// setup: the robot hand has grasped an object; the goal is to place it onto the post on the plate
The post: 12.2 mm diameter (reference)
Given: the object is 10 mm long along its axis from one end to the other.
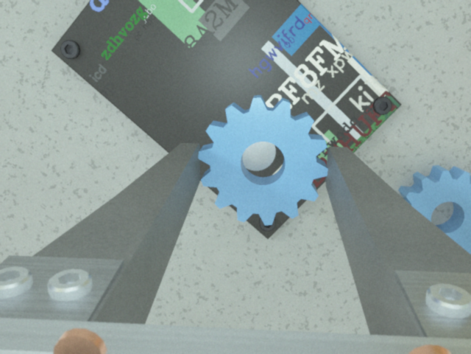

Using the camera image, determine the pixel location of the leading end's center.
(263, 156)
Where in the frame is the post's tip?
(256, 151)
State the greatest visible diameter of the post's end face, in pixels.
39 px
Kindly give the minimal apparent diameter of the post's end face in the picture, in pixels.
38 px
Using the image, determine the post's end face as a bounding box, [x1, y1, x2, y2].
[236, 132, 275, 170]
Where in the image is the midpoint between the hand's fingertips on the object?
(262, 163)
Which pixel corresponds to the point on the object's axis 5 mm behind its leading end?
(263, 160)
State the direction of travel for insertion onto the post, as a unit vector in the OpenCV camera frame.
[0.00, -0.26, 0.97]
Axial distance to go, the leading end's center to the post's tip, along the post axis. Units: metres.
Can't tell exactly when looking along the axis: probably 0.0000 to 0.0040 m. A look from the side would settle it.
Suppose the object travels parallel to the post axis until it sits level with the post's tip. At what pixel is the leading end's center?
(263, 156)
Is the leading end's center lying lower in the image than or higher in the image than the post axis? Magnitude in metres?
lower, 0.0014 m
